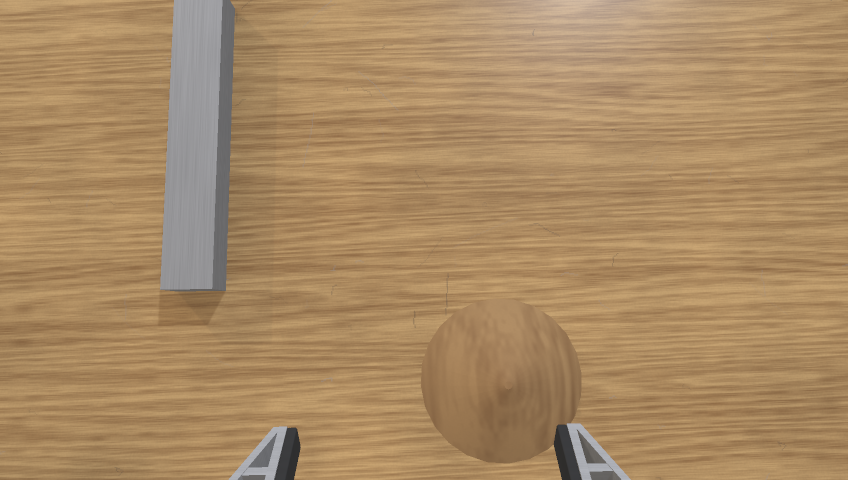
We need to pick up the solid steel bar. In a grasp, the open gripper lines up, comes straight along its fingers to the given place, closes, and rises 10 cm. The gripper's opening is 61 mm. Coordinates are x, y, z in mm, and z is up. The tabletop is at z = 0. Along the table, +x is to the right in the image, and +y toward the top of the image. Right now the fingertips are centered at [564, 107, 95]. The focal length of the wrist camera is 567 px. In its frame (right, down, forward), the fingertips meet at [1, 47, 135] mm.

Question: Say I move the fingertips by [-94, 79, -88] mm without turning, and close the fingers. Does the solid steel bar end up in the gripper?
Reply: Yes.

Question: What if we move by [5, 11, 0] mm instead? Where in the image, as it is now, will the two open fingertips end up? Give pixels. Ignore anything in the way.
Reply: [321, 389] and [574, 386]
